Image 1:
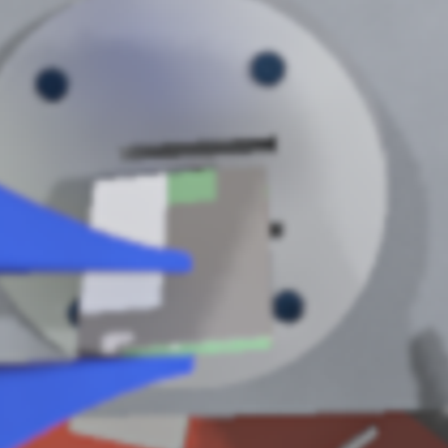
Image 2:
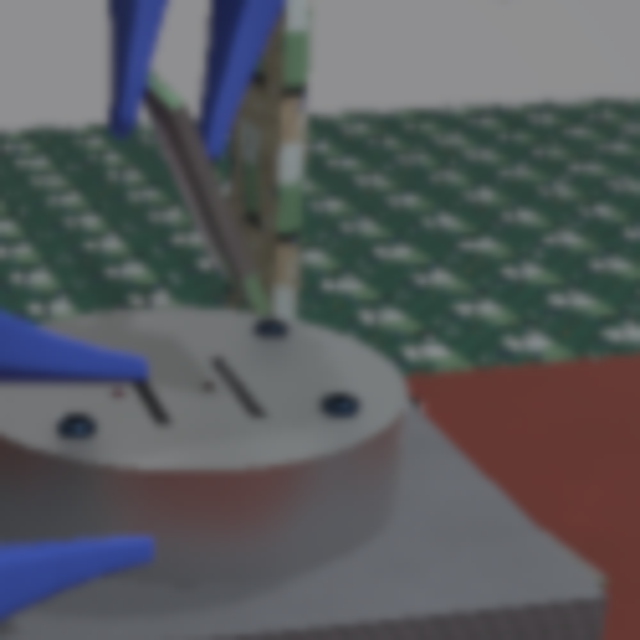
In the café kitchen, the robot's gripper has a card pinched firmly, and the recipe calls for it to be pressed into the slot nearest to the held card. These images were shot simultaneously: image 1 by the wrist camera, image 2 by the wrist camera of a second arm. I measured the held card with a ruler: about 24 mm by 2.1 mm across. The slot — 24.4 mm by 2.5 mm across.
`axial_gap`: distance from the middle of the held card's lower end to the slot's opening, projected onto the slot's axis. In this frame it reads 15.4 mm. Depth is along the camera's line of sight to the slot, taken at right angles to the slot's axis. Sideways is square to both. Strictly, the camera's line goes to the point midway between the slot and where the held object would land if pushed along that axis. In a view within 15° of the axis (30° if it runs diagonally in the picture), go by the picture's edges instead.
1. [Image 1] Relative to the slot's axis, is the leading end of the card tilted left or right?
left
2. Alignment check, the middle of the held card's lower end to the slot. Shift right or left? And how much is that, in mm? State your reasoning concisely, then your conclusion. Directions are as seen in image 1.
Leading end at [181, 178], slot at [196, 149]
Gap along the axis ≈ 15.4 mm
Pushed straight in, it lands at [197, 149]
Its miss has a component of 0.1 px right
Scale that way ≈ 6.61 px/mm
Offset = 0.1 / 6.61 = 0.0 mm
Answer: 0.0 mm
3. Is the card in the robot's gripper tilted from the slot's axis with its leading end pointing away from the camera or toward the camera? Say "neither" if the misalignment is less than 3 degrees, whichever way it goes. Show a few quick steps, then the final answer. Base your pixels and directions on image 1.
Leading end at [181, 178]
30 mm back along its center line: [174, 338]
If it were straight, that would be at [141, 251]
The difference has a component of 69.6 px away from the camera
At about 7.67 px/mm, that's 69.6 / 7.67 = 9.1 mm
Its back end leans asin(9.1 / 30) = 18° that way, so its leading end points toward the camera
Answer: toward
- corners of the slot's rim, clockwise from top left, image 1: [117, 146], [276, 136], [277, 152], [119, 161]
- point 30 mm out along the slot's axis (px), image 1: [163, 210]
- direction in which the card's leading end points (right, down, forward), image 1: [0.04, -0.70, 0.71]
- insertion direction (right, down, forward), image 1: [0.17, -0.35, 0.92]
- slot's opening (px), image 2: [235, 385]
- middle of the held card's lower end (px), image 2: [239, 283]
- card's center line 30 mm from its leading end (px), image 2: [160, 95]
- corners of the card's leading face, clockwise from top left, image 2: [209, 257], [221, 251], [272, 312], [258, 319]
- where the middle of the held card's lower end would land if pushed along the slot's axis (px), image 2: [235, 386]
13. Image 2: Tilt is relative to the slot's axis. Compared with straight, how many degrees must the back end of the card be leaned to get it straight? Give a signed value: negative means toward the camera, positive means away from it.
+12°
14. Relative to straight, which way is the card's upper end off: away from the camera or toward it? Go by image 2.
Its upper end is off toward the camera.
